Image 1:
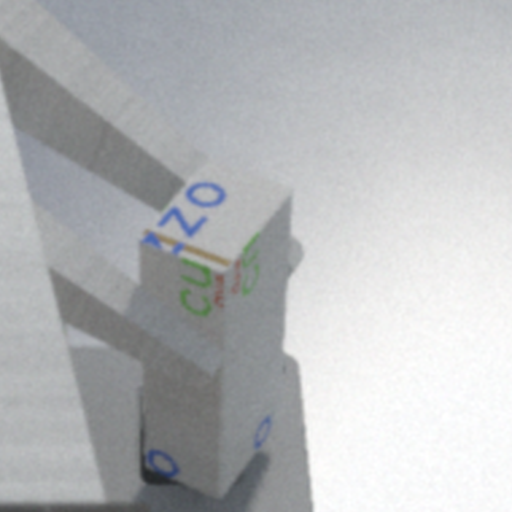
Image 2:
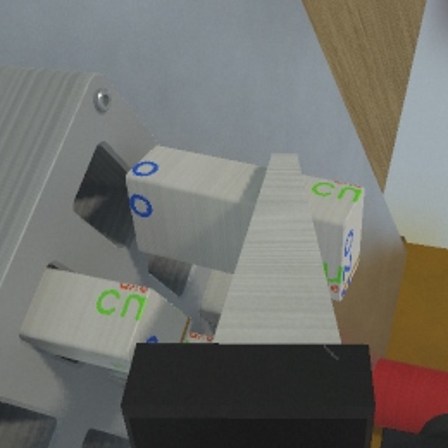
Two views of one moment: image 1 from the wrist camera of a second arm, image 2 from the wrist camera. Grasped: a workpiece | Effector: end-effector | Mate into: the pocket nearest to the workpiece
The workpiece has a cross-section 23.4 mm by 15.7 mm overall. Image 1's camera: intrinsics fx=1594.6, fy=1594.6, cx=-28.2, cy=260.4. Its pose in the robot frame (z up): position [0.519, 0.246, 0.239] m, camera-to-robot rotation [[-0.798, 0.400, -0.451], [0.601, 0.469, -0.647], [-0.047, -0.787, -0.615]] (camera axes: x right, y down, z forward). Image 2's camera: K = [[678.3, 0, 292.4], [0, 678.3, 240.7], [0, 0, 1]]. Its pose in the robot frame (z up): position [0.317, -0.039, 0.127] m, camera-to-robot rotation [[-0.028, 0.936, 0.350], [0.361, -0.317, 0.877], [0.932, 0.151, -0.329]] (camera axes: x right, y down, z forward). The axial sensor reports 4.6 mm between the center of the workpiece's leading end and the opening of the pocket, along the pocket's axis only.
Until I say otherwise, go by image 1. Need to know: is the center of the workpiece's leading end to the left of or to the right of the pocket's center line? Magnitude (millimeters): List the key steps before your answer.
Tip at (213, 440), pocket at (188, 432)
Gap along the axis ≈ 4.6 mm
Pushed straight in, it lands at (212, 458)
Its miss has a component of 25.6 px right
Scale that way ≈ 5.51 px/mm
Offset = 25.6 / 5.51 = 4.6 mm
Answer: right, 4.6 mm
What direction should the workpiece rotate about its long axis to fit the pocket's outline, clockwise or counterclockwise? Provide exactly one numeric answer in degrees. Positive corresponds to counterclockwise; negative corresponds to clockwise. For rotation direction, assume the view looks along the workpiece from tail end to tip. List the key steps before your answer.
Across its tip, its midline runs from (175, 423) to (252, 457)
Matched to the pocket, that would run from (169, 440) to (257, 440)
So it's rolled about 31° clockwise
Answer: +31
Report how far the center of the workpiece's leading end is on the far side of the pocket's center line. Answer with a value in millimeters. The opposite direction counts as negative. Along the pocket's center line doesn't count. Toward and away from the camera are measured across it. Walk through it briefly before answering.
Image 1: tip at (213, 440), pocket at (188, 432)
Image 2: tip at (147, 198), pocket at (114, 199)
Let g be the gap along the axis, d the offset away from image 1's camera, and s the offset to the right in image 1
s ≈ 4.6 mm
In image 1 it looks -1.0 mm out along the axis: 0.72 g + 0.7 d - 0.01 s = -1.0
In image 2 it looks 8.0 mm out along the axis: 0.83 g - 0.51 d + 0.24 s = 8.0
Solving: g = 4.6 mm, d = -6.1 mm
Answer: -6.1
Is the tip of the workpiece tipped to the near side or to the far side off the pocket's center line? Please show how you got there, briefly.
If it were straight, the workpiece would be seen about 46° from end-on
It's seen about 41° from end-on
Its tail end leans 46 - 41 = 5° to the near side, so its tip points to the far side
Answer: far side
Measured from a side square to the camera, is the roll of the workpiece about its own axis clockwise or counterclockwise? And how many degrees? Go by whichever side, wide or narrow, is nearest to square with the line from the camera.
clockwise, 29 deg
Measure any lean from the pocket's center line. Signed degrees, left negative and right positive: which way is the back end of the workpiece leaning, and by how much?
-2°
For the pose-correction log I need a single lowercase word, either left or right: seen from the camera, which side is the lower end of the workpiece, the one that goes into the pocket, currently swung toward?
right
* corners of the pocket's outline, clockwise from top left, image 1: (141, 385), (233, 388), (238, 483), (140, 480)
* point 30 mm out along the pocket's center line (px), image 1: (194, 308)
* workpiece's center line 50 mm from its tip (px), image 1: (216, 231)
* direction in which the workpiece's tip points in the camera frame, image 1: [0.09, 0.74, 0.67]
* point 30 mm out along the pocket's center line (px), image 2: (224, 216)
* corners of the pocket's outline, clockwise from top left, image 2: (101, 142), (148, 191), (125, 251), (73, 209)
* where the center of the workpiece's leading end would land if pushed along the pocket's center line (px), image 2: (132, 196)
